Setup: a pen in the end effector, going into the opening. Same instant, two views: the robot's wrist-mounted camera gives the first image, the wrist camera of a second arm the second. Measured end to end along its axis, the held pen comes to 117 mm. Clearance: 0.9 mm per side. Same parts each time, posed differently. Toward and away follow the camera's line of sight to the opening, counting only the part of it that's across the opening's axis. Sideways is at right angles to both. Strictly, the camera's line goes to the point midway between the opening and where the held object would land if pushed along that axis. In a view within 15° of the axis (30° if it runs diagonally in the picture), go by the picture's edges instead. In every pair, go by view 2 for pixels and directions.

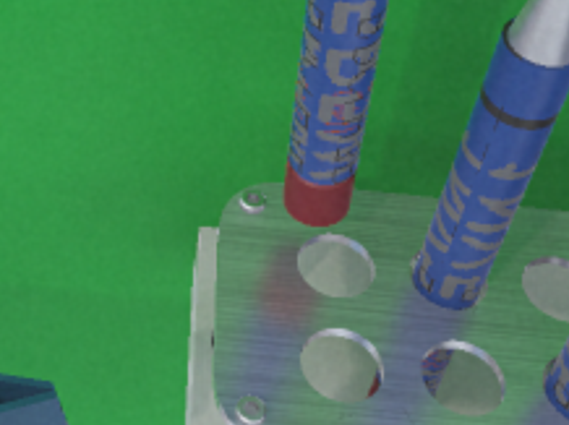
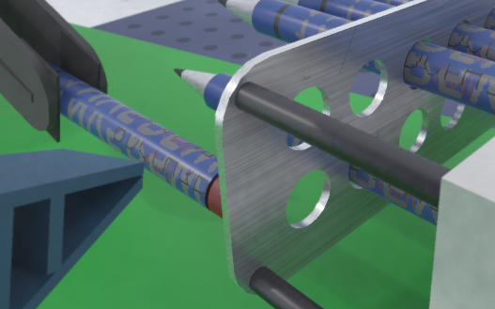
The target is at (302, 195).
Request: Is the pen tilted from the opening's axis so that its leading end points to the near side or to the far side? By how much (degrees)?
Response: 4° to the far side
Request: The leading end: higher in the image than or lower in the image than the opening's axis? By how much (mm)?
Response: 7 mm lower
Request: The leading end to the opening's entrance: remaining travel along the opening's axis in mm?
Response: 8 mm

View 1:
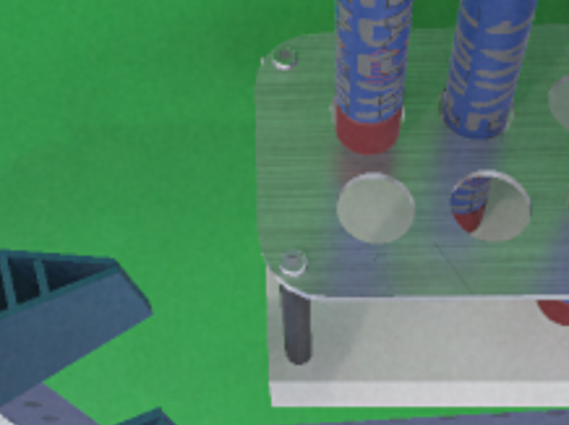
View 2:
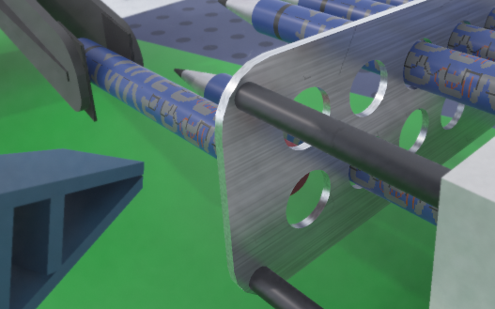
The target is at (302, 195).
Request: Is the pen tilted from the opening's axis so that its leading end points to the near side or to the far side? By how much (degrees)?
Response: 0°
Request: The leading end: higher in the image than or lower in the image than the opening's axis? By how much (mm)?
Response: 3 mm higher
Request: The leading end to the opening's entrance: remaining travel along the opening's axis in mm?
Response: 2 mm

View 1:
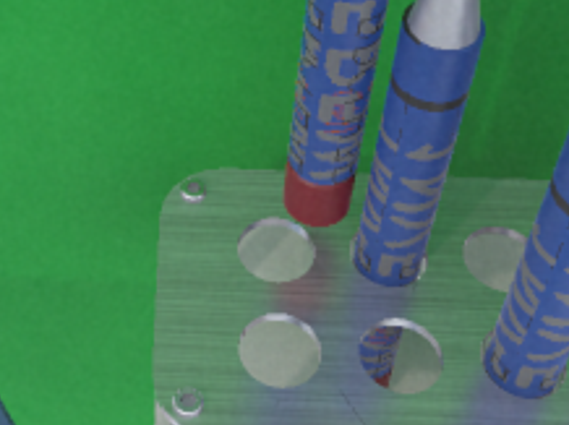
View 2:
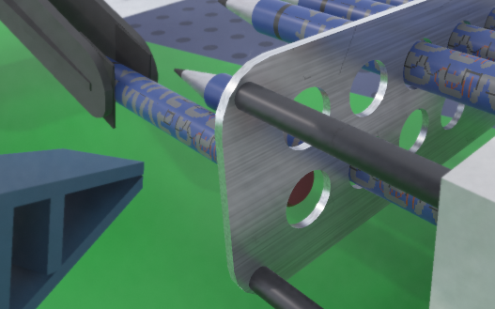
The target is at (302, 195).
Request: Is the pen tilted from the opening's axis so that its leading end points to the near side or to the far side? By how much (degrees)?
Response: 0°
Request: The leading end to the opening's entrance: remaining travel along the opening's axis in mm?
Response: 7 mm
